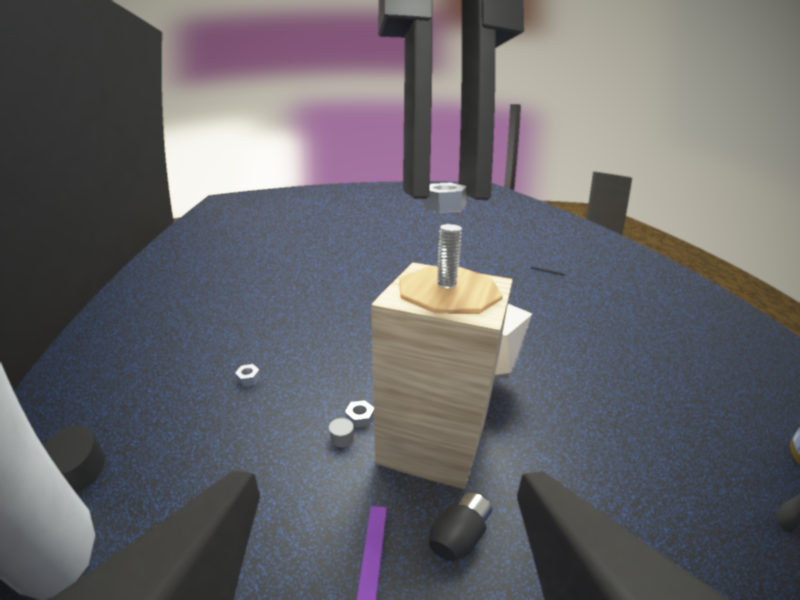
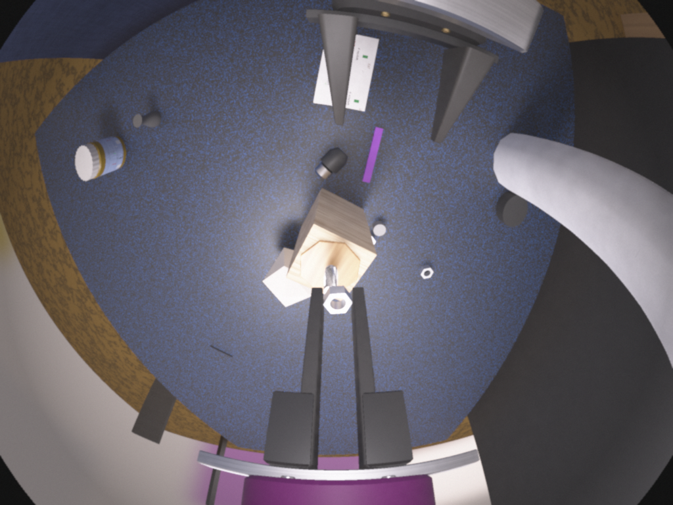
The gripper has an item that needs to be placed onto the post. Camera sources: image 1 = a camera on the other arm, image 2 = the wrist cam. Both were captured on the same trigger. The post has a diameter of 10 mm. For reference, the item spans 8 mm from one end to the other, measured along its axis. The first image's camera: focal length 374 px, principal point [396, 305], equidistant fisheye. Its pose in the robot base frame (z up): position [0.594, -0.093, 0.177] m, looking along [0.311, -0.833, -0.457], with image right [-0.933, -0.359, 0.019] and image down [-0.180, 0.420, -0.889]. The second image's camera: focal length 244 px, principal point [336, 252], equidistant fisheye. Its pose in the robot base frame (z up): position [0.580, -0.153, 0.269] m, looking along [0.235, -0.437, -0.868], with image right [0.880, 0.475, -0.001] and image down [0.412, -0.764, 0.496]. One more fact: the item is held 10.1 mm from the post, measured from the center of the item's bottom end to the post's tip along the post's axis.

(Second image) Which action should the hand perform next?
Swing the item's rear end 4.5 deg to the left and 2.4 deg further from the camera, pivoting on its leading end. Shift the item 4 mm to the left and 5 mm further from the camera. Then slide it straight on.
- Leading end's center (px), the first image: [445, 207]
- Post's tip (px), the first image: [451, 227]
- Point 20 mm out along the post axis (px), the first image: [453, 182]
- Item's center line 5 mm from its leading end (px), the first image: [444, 195]
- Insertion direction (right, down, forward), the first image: [-0.02, 0.89, 0.46]
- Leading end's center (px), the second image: [336, 295]
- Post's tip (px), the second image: [330, 291]
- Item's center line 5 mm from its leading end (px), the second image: [337, 300]
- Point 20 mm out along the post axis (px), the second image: [329, 311]
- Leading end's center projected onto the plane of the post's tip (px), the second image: [336, 286]
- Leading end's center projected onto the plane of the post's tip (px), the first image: [443, 230]
